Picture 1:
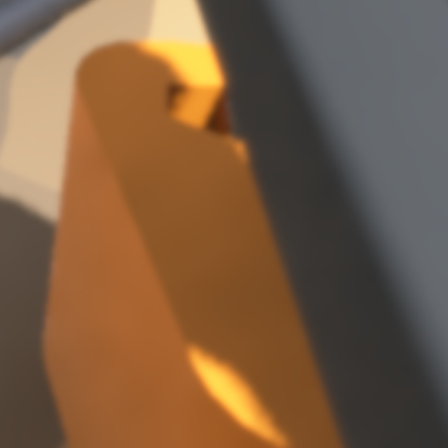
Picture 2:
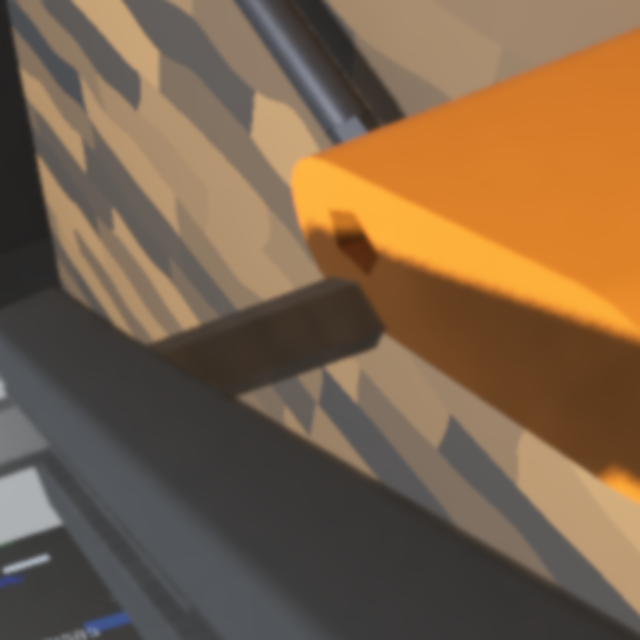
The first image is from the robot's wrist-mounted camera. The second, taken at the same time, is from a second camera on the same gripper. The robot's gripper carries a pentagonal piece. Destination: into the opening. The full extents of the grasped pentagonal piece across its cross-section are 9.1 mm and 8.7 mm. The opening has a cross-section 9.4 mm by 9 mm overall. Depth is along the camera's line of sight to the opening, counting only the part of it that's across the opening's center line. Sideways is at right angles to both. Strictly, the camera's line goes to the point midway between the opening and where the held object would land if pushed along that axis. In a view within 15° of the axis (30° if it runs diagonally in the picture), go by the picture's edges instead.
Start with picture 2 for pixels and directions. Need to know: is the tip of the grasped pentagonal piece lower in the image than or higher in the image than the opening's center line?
lower

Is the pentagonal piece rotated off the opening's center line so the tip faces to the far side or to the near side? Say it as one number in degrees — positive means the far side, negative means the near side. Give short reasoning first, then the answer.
Tip at x=358, y=310
30 mm back along its center line: x=89, y=406
If it were straight, that would be at x=89, y=404
The difference has a component of 0.6 px to the far side
At about 1.37 px/mm, that's 0.6 / 1.37 = 0.4 mm
Its tail end leans asin(0.4 / 30) = 1° that way, so its tip points to the near side
=> -1

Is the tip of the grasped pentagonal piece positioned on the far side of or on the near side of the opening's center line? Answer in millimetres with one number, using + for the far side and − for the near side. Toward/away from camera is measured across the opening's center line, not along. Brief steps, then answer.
Picture 2: tip at x=358, y=310, opening at x=353, y=240
Picture 1: tip at x=273, y=129, opening at x=207, y=107
Let g be the gap along the axis, d the offset away from picture 2's camera, and s the offset downward in picture 2
s ≈ 7.7 mm
In picture 2 it looks 2.8 mm out along the axis: 0.93 g + 0.37 d - 0.01 s = 2.8
In picture 1 it looks 6.0 mm across the axis (right is positive): -0.86 d - 0.52 s = 6.0
Solving: g = 7.7 mm, d = -11.6 mm
=> -11.6

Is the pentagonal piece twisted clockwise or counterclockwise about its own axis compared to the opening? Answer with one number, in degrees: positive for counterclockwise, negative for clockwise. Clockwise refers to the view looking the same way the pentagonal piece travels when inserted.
1

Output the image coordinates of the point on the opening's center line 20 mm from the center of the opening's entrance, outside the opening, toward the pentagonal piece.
x=185, y=301

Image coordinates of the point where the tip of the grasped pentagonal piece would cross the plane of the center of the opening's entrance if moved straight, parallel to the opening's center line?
x=433, y=283

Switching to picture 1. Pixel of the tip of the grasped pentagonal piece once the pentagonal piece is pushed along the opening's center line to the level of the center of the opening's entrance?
x=261, y=197

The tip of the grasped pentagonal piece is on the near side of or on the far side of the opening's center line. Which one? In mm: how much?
near side, 12.5 mm

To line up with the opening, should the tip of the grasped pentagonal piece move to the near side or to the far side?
far side
